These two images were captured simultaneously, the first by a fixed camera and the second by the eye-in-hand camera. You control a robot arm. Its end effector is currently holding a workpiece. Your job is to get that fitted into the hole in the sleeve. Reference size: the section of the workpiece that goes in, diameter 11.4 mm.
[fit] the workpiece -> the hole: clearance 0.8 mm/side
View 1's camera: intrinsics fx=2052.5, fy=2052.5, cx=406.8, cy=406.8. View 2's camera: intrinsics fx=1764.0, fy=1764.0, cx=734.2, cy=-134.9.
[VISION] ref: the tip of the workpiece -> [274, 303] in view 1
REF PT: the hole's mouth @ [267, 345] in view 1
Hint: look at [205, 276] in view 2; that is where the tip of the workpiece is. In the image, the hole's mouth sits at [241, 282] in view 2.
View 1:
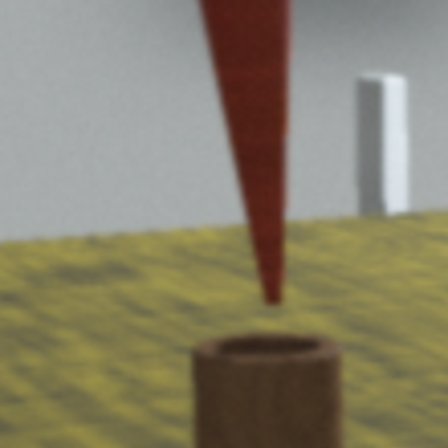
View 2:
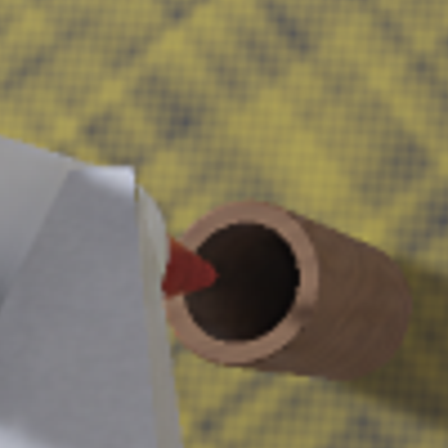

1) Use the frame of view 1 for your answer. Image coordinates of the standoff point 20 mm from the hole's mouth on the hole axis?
[263, 178]

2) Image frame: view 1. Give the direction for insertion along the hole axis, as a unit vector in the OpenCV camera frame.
[0.01, 0.97, 0.22]

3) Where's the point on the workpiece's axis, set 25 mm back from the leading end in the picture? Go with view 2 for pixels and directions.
[132, 264]

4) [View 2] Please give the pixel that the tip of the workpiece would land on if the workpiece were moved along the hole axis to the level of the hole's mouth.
[221, 280]

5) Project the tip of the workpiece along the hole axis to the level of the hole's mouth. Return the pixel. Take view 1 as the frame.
[274, 342]

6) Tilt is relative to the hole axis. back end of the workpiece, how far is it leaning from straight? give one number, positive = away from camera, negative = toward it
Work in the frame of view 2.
-5°

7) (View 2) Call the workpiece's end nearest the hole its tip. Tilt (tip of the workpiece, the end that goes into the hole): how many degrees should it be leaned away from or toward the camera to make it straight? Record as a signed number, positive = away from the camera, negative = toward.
-5°

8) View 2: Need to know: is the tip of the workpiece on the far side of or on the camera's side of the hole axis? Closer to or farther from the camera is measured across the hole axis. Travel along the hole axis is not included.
Far side

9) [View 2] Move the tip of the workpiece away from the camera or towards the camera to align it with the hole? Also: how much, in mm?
2 mm towards

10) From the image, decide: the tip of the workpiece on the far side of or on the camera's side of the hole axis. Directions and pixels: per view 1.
Far side

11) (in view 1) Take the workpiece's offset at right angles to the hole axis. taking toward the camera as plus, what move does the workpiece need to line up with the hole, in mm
+2 mm
